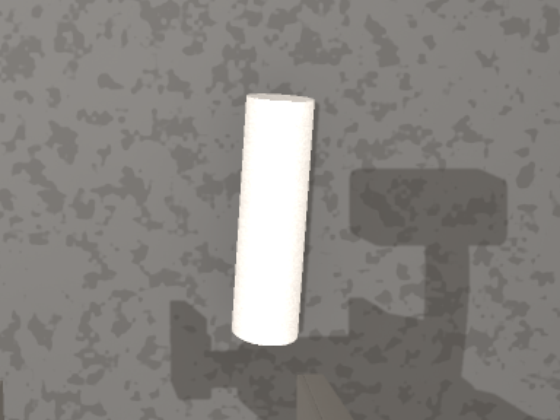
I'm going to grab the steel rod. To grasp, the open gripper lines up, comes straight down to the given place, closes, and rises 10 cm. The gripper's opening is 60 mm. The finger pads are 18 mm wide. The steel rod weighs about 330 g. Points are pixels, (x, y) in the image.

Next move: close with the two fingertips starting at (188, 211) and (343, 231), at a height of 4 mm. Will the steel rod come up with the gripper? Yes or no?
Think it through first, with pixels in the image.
Way in: clear.
The fingers overlap it by 21 mm from their tips.
Width at the pads: 25 mm
Once gripped, the pads press on it head-on.
Weight: about 330 g
Center of mass: (272, 216), 4 mm horizontally from the middle of where it's gripped
The pads can hold that.
Answer: Yes
